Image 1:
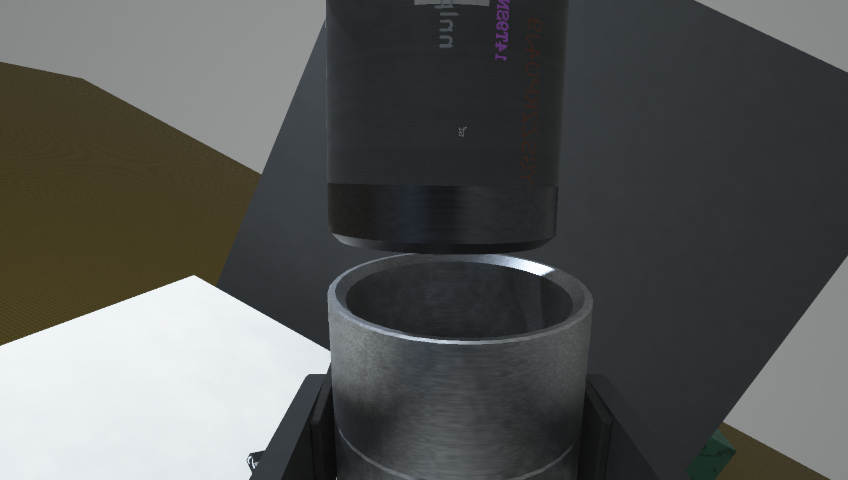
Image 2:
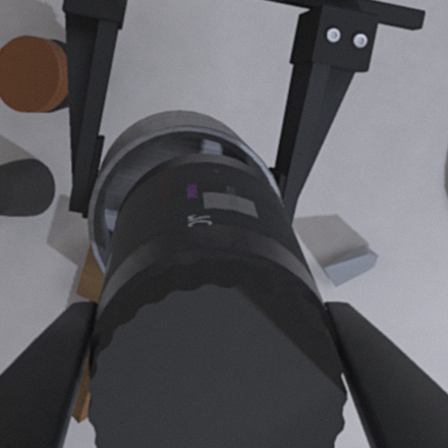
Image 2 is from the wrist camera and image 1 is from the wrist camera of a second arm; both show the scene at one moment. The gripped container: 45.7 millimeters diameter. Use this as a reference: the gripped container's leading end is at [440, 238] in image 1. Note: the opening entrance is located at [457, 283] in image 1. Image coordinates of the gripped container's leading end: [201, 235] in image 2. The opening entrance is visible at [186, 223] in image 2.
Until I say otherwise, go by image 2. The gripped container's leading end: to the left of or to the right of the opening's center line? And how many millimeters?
right, 3.4 mm
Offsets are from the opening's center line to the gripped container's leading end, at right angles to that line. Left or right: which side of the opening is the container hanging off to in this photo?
right
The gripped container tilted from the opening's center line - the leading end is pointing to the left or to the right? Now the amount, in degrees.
right, 2 degrees
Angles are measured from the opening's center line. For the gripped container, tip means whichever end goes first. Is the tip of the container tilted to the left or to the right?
The tip is tilted to the right.
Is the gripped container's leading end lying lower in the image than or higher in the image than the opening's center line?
lower
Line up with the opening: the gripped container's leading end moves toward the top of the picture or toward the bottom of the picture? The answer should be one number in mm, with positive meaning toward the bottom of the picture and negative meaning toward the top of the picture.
-1.3
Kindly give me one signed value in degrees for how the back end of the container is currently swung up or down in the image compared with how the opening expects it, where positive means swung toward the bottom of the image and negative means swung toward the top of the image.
+6°
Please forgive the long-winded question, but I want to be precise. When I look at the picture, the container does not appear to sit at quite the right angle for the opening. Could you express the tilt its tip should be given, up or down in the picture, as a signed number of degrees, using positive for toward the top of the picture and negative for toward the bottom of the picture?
-6°
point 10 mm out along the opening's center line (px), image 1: [458, 237]
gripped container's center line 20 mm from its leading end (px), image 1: [443, 139]
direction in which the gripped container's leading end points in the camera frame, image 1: [-0.02, 0.99, 0.13]
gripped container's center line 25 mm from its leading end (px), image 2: [205, 271]
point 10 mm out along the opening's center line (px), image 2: [188, 231]
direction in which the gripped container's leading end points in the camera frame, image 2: [-0.02, -0.24, 0.97]
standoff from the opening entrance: 9.7 mm
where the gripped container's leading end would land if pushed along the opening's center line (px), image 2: [199, 227]
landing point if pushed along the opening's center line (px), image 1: [440, 283]
